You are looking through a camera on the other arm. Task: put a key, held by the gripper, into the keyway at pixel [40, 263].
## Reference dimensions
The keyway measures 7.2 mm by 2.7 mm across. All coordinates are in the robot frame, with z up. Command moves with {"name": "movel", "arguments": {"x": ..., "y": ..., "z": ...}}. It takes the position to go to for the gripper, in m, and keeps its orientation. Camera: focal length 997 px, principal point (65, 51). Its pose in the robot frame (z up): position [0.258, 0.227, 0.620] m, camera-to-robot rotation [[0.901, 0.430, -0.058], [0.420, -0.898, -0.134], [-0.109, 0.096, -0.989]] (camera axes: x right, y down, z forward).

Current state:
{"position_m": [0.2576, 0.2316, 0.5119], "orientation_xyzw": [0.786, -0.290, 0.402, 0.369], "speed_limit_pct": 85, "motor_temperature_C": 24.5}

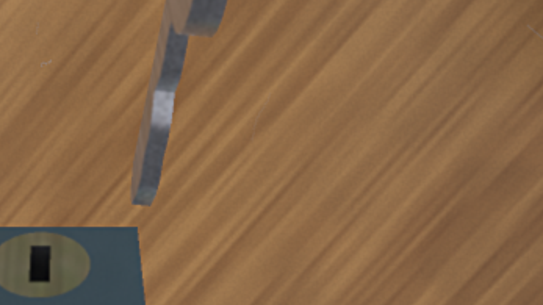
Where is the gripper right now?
[0.2576, 0.2316, 0.5119]

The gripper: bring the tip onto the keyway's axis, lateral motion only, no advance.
{"name": "movel", "arguments": {"x": 0.2464, "y": 0.2262, "z": 0.5138}}

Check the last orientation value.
[0.786, -0.290, 0.402, 0.369]
